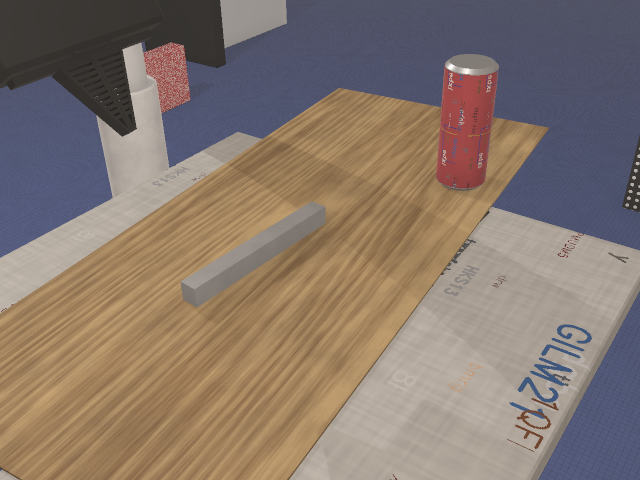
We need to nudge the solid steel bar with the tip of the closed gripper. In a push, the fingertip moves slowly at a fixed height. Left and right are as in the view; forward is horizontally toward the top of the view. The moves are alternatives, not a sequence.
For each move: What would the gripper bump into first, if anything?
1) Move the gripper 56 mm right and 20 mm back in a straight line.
Nothing
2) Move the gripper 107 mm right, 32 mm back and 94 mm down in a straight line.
Nothing
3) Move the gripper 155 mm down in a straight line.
The table
